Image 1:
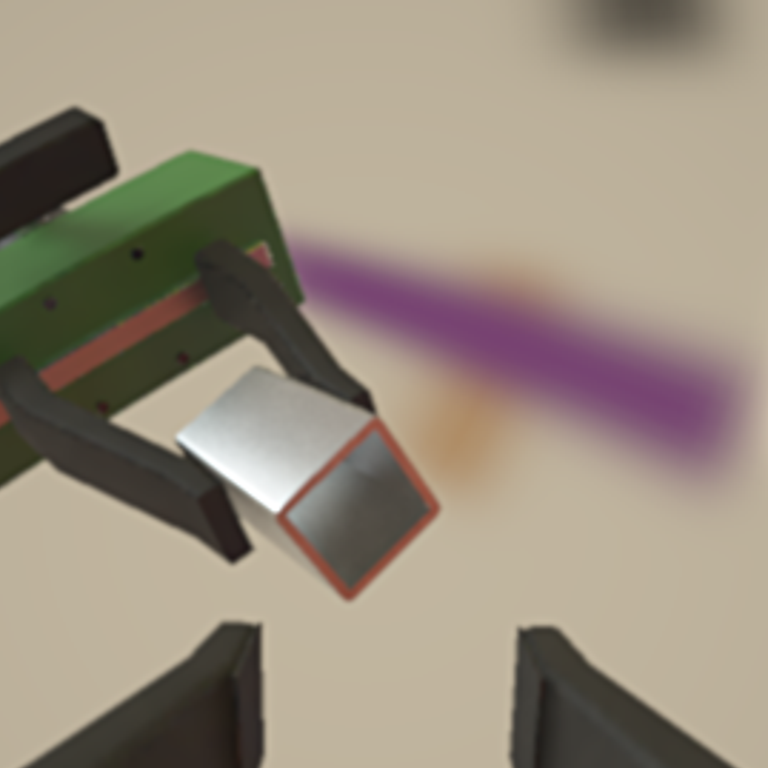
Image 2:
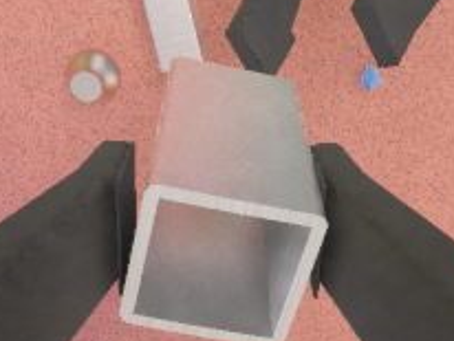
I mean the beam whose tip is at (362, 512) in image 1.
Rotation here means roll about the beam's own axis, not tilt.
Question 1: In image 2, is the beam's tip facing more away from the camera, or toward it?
away
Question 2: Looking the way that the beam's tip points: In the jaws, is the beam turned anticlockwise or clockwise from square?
clockwise
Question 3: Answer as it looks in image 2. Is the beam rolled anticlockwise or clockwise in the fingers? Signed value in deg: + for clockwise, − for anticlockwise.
12
